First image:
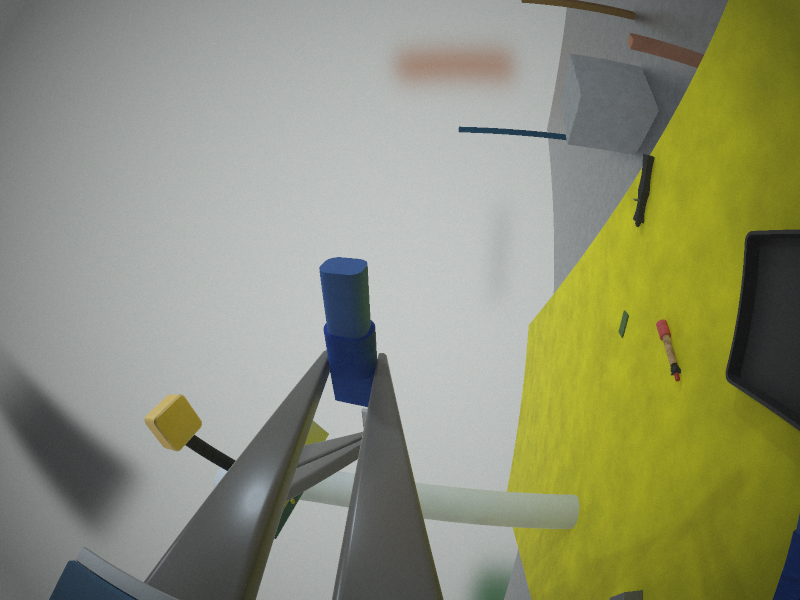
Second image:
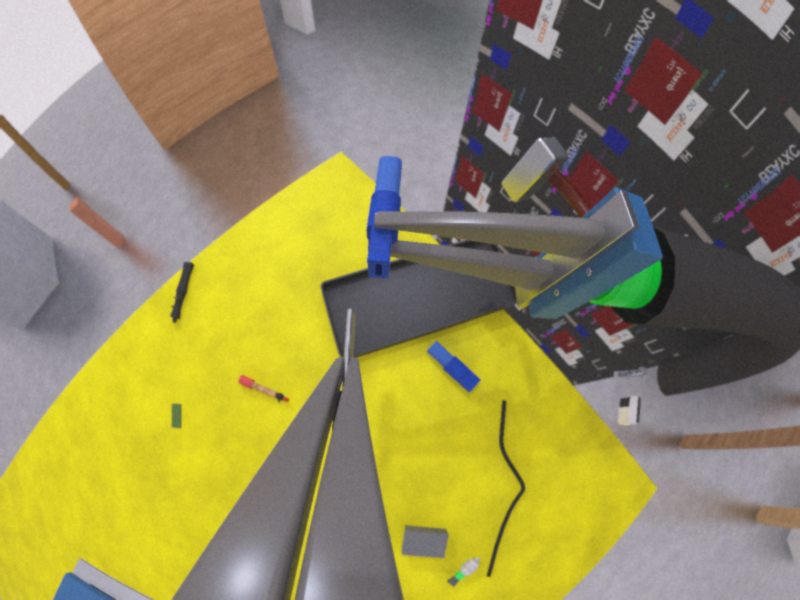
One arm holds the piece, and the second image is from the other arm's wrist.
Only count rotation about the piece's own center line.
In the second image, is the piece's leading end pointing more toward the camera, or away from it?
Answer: Toward
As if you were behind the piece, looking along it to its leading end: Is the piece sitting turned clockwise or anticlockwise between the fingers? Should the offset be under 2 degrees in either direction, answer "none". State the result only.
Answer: Clockwise
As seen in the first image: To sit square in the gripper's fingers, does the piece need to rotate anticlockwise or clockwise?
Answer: Anticlockwise
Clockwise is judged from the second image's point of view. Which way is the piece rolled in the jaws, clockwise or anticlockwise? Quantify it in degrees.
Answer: 10 degrees anticlockwise
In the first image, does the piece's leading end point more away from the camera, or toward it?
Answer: Away
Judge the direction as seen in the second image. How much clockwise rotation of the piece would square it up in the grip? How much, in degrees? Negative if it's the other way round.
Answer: 10
